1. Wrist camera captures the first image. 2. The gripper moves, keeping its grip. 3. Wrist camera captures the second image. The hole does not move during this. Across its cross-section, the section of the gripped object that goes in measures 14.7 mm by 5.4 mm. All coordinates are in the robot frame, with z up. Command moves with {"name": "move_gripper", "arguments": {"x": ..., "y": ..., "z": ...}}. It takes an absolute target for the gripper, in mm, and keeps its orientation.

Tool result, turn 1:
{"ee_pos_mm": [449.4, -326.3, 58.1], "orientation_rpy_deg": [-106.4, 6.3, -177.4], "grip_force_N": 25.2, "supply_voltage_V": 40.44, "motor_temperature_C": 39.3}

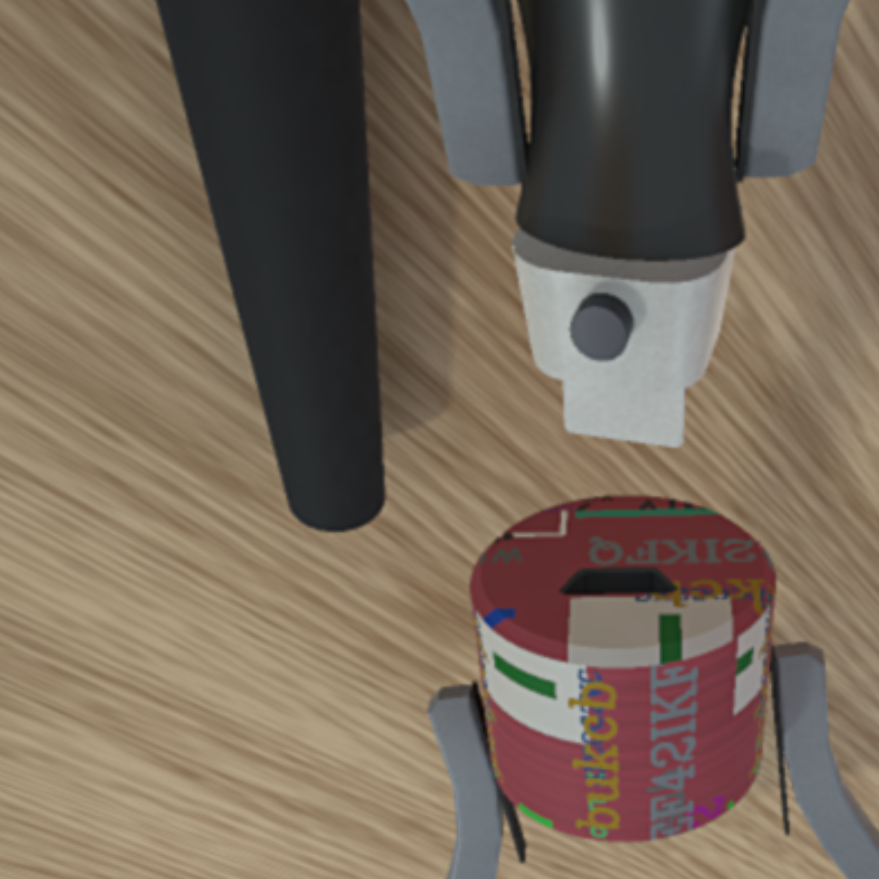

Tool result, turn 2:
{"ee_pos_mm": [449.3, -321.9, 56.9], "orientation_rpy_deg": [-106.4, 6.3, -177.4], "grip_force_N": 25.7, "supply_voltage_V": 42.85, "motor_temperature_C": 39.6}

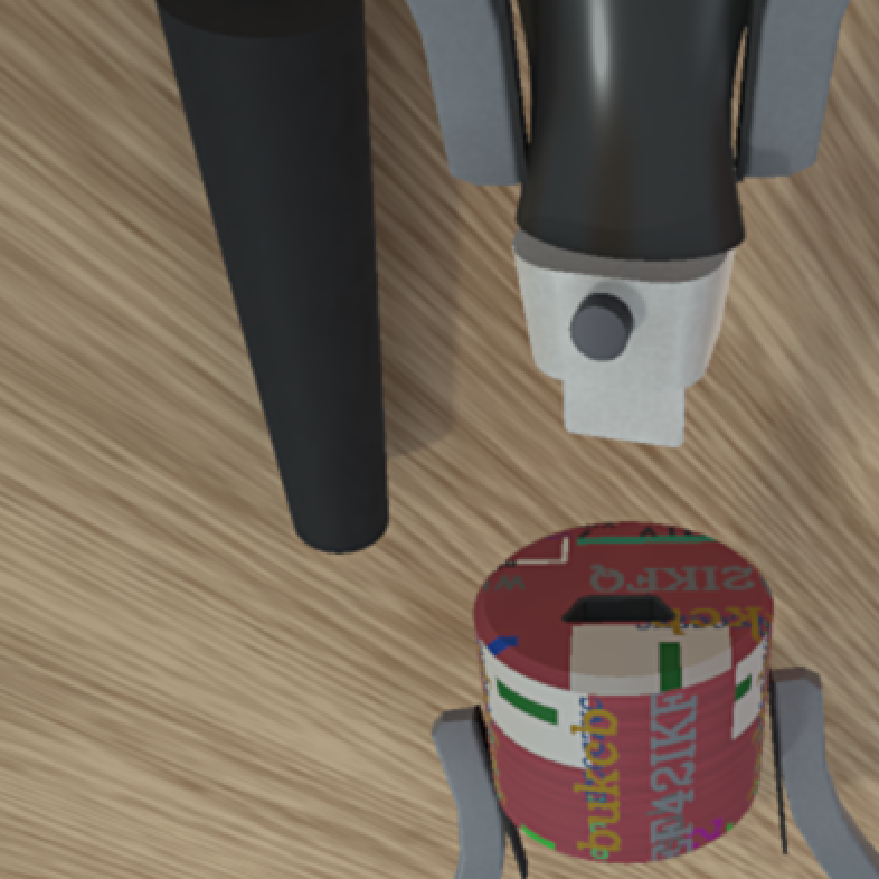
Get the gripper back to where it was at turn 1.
{"name": "move_gripper", "arguments": {"x": 449.4, "y": -326.3, "z": 58.1}}
